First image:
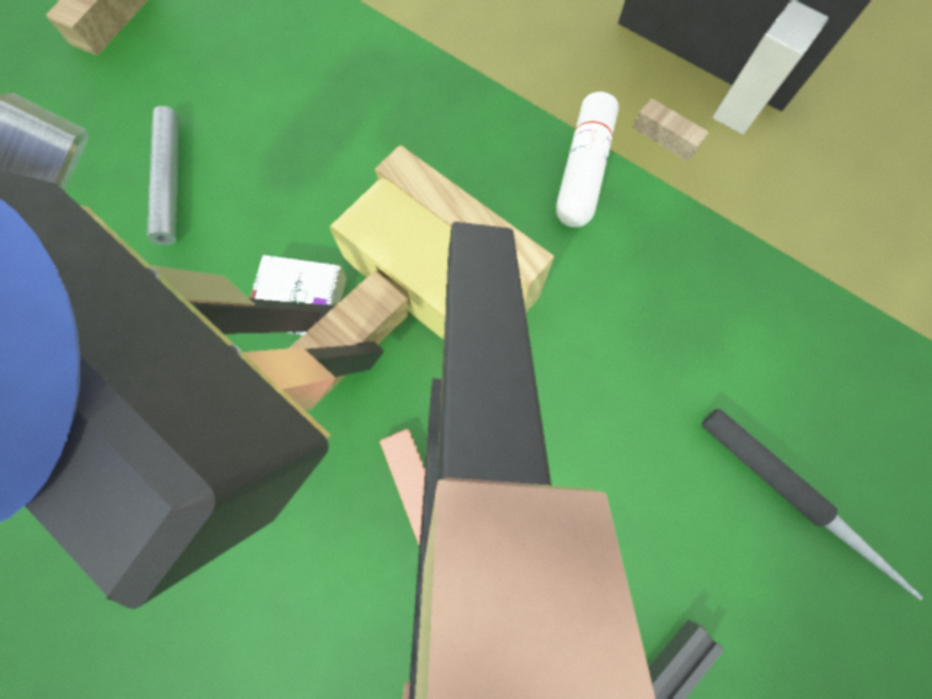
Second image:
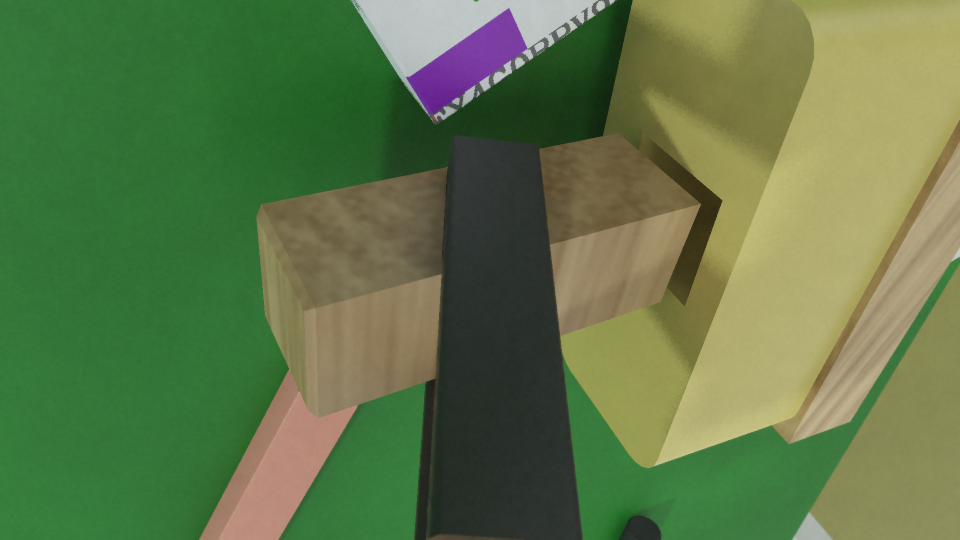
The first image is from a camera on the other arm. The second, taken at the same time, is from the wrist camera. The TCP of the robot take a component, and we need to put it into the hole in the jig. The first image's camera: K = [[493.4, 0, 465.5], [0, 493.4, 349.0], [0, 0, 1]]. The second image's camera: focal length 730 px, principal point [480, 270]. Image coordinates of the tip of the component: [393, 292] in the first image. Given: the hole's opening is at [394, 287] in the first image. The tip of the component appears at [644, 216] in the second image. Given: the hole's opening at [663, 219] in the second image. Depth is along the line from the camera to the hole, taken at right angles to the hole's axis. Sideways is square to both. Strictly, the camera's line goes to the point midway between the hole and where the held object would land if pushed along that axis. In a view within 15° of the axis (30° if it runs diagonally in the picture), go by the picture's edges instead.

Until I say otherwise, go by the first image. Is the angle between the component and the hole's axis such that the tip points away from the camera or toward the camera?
away
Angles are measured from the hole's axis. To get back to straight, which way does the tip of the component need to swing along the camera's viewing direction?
Toward the camera
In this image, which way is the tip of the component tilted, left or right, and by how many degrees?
Right, 3 degrees
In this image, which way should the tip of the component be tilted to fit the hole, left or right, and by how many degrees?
Left, 3 degrees
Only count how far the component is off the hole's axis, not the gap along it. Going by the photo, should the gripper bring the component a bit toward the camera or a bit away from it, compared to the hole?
A bit toward the camera, 2.2 mm.
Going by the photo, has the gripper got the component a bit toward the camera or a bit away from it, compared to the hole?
A bit away from the camera, 2.2 mm.
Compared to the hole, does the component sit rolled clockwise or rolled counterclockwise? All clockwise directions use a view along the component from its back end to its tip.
clockwise
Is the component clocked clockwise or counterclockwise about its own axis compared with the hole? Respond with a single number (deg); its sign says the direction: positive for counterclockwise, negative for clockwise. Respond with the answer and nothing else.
-4
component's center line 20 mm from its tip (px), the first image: [365, 318]
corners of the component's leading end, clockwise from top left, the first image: [378, 271], [406, 296], [407, 312], [380, 289]
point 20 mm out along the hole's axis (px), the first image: [367, 314]
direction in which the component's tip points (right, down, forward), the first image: [0.65, -0.69, 0.32]
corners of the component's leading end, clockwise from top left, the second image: [625, 140], [699, 204], [663, 292], [599, 226]
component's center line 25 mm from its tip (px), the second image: [528, 247]
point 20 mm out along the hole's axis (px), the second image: [566, 238]
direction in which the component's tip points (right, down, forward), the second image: [0.87, -0.24, 0.44]
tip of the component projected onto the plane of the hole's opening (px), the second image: [654, 214]
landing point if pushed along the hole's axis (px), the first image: [395, 289]
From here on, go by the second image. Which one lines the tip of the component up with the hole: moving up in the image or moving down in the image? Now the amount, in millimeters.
down, 1.2 mm
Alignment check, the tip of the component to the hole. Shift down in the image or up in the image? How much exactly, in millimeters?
down, 1.2 mm
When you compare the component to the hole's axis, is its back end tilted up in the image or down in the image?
down
